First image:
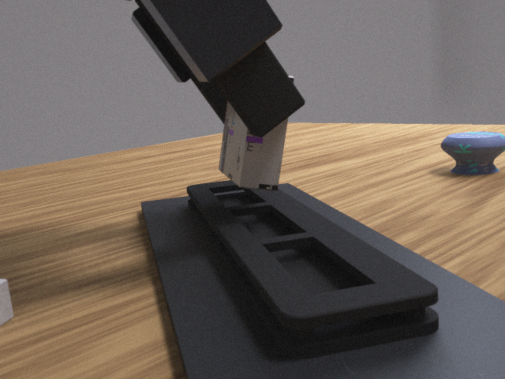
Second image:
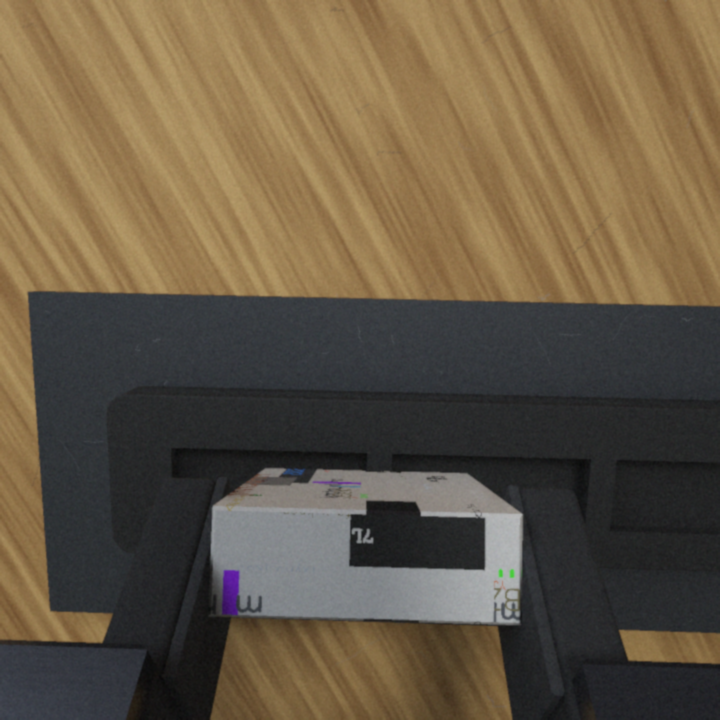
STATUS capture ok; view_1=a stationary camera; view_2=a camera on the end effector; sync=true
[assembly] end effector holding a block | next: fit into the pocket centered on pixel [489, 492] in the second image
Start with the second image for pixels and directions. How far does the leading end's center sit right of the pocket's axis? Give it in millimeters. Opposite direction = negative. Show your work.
Leading end at (365, 505), pocket at (489, 492)
Gap along the axis ≈ 10.7 mm
Pushed straight in, it lands at (365, 487)
Its miss has a component of 118.2 px left
Scale that way ≈ 4.18 px/mm
Offset = 118.2 / 4.18 = 28.3 mm
=> -28.3
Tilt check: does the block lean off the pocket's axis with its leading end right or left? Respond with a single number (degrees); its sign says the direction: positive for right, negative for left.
-4
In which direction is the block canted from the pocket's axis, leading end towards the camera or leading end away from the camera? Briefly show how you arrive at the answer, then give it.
Leading end at (365, 505)
30 mm back along its center line: (365, 539)
If it were straight, that would be at (363, 579)
The difference has a component of 35.4 px towards the camera
At about 5.58 px/mm, that's 35.4 / 5.58 = 6.3 mm
Its back end leans asin(6.3 / 30) = 12° that way, so its leading end points away from the camera
=> away
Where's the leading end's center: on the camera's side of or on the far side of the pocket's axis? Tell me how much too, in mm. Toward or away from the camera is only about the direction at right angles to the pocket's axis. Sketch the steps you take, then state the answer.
The second image: leading end at (365, 505), pocket at (489, 492)
The first image: leading end at (245, 180), pocket at (264, 220)
Let g be the gap along the axis, d the offset away from the second image's camera, and s the offset to the right in the second image
s ≈ -28.3 mm
In the second image it looks -9.0 mm out along the axis: 0.42 g + 0.88 d + 0.22 s = -9.0
In the first image it looks 17.7 mm out along the axis: 0.97 g - 0.13 d - 0.22 s = 17.7
Solving: g = 10.7 mm, d = -8.3 mm
=> camera's side, 8.3 mm
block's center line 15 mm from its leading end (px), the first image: (250, 145)
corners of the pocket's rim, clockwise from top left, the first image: (229, 210), (270, 204), (307, 232), (257, 239)
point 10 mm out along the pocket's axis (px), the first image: (262, 194)
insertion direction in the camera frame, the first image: [0.08, 0.98, 0.20]
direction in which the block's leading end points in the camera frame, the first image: [-0.14, 0.98, 0.15]
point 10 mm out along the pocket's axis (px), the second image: (498, 509)
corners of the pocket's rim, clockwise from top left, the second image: (392, 453), (591, 459), (584, 530), (389, 524)
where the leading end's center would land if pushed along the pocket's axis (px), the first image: (247, 204)
